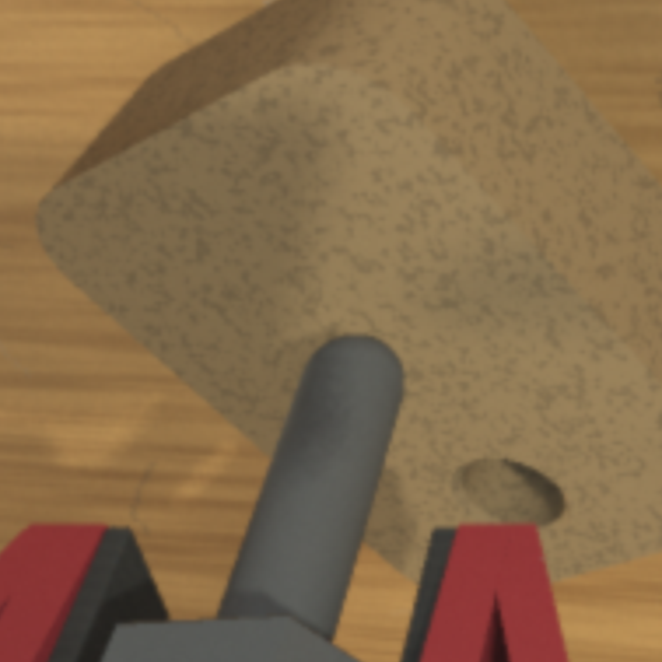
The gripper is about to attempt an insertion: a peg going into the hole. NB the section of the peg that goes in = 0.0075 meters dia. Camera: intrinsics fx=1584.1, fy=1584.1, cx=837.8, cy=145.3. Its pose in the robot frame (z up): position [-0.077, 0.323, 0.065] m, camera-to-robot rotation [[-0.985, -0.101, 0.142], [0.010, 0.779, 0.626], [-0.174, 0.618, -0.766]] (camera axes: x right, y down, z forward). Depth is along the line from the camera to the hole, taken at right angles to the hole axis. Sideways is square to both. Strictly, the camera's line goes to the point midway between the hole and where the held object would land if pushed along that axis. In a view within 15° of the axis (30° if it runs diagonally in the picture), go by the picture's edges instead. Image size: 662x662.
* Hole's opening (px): (510, 499)
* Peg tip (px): (365, 348)
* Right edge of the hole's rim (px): (559, 520)
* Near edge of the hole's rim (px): (526, 471)
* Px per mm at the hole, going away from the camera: 7.0
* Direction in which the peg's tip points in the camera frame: [0.00, -0.63, 0.78]
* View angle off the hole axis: 55.5°
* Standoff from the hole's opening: 2.9 mm
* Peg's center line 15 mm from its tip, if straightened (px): (277, 503)
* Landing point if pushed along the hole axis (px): (379, 322)
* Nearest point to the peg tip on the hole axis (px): (499, 526)
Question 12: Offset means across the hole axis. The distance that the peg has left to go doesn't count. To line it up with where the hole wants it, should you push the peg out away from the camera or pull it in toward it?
Push out
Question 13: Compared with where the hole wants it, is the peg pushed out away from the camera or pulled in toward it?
Pulled in
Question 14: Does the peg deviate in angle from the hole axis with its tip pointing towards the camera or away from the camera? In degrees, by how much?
4.4° away
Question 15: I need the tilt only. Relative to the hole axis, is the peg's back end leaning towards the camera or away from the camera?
Towards
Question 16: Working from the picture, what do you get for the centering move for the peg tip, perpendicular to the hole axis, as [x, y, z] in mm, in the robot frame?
[-7.7, 20.0, 0.0]
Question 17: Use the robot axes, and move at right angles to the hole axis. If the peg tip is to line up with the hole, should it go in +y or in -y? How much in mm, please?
20.0 mm +y
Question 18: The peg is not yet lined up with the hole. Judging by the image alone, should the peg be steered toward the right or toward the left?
Toward the right
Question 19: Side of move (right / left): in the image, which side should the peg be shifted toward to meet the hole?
Right
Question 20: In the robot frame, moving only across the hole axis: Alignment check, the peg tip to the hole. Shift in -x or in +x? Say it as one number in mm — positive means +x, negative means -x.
-7.7
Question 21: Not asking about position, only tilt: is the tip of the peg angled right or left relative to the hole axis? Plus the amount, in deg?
9.0° left
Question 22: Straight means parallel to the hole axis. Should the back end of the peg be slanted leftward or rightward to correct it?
It should be slanted leftward.
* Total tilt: 10.1°
